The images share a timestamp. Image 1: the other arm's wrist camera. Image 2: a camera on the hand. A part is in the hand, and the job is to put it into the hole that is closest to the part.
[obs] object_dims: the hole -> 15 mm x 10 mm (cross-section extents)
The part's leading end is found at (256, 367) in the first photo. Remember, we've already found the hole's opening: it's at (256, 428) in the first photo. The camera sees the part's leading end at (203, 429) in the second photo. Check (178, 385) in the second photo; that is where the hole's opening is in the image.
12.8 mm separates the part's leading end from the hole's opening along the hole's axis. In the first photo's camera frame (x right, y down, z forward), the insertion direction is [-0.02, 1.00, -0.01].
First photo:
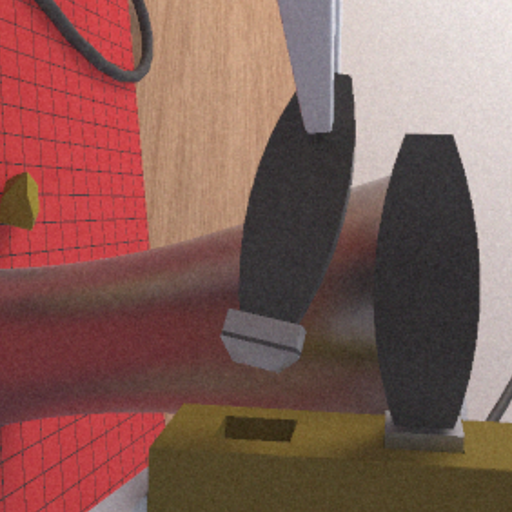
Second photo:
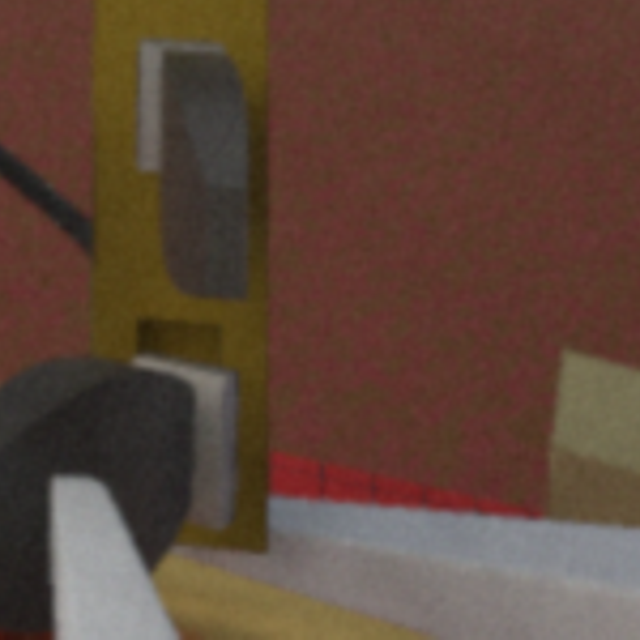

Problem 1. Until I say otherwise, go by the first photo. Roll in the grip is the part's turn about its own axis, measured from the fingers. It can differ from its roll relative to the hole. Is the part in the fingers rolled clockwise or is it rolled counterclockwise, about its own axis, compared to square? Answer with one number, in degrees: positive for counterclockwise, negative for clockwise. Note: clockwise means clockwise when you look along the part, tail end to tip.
-4
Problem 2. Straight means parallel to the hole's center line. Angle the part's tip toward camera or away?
away
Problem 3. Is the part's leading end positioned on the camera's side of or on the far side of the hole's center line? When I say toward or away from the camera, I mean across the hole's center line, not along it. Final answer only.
camera's side
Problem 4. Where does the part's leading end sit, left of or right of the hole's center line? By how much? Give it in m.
0.000 m
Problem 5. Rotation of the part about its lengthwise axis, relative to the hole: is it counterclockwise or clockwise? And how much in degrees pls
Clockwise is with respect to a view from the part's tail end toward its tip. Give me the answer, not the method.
clockwise, 1°
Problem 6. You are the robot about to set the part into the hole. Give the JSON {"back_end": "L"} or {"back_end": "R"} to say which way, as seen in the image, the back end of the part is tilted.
{"back_end": "R"}
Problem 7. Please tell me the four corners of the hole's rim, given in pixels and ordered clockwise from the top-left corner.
(225, 415), (298, 420), (290, 442), (212, 437)
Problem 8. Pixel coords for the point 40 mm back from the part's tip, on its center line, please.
(306, 175)
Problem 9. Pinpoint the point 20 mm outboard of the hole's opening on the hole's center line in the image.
(258, 327)
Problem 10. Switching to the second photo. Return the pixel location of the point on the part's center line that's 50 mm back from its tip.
(14, 510)
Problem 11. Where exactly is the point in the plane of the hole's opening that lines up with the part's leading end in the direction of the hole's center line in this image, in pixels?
(194, 387)
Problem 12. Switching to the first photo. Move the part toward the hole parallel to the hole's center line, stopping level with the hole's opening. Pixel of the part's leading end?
(254, 432)
